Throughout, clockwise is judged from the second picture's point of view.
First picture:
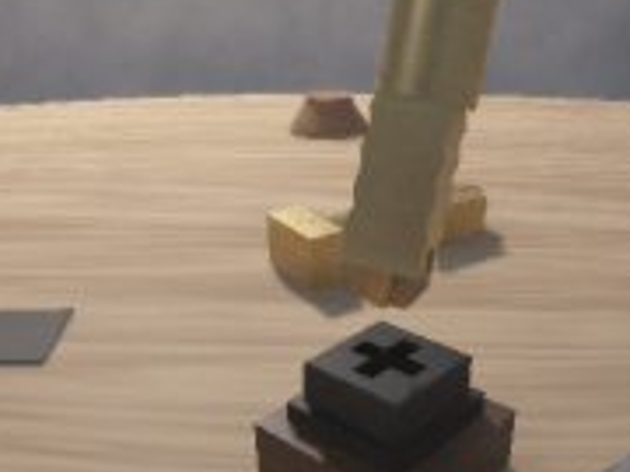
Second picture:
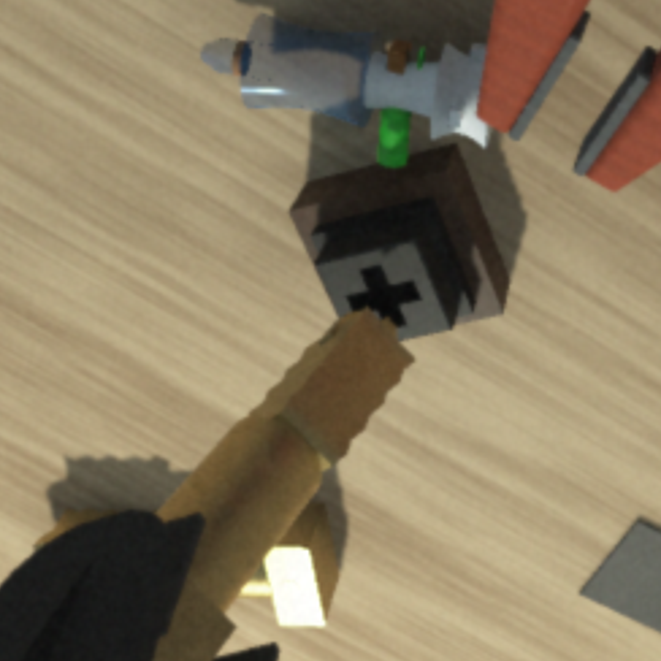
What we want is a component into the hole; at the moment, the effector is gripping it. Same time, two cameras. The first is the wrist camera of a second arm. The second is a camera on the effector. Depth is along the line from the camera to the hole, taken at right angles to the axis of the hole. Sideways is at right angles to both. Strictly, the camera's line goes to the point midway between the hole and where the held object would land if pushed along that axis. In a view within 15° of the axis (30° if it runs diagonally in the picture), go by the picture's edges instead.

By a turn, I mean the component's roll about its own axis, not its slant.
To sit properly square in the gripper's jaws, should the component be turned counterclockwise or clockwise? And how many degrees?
clockwise, 25°
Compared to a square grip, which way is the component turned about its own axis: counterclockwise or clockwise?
counterclockwise
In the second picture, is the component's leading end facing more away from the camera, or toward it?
away
